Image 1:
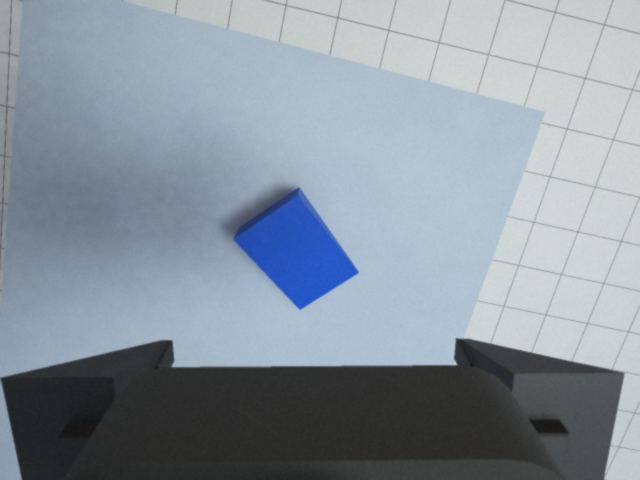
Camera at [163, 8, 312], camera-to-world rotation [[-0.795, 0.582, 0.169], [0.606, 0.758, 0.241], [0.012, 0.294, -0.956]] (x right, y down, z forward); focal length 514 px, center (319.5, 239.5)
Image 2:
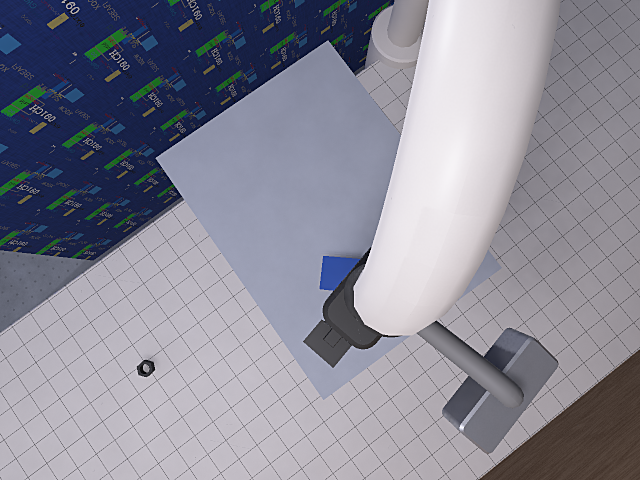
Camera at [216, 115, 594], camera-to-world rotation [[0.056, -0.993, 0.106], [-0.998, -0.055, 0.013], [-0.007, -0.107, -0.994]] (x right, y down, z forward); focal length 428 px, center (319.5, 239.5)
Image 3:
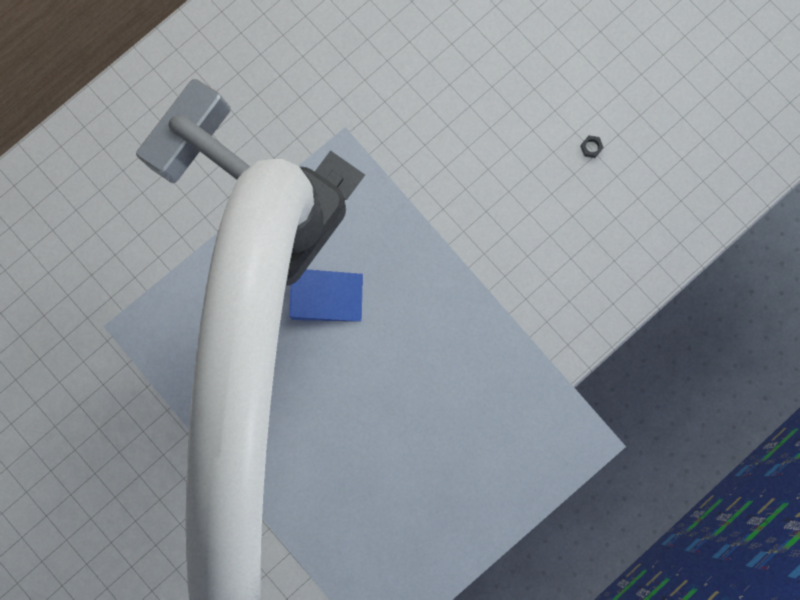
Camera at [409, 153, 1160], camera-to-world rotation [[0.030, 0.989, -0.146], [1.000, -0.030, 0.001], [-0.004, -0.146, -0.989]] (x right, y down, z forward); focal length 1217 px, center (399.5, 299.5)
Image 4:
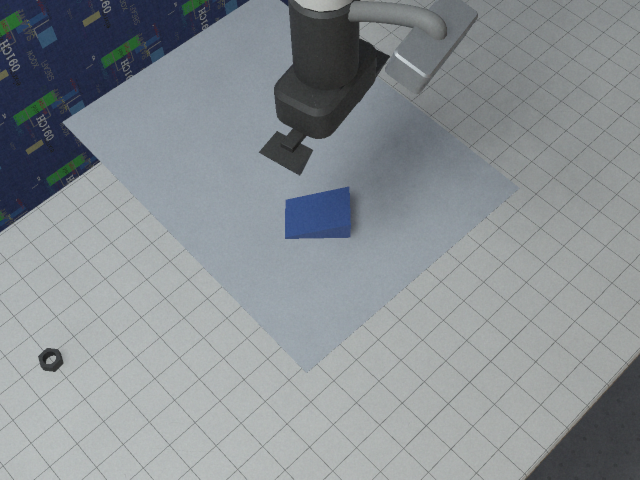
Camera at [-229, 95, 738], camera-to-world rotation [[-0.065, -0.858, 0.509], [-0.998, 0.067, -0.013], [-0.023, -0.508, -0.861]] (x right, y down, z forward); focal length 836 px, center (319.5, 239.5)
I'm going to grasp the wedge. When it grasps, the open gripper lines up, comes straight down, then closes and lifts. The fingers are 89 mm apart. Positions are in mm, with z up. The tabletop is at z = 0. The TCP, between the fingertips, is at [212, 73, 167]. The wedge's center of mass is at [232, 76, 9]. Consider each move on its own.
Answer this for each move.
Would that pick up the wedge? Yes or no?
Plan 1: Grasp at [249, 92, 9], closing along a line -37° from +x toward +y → No
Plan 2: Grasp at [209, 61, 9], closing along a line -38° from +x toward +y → No
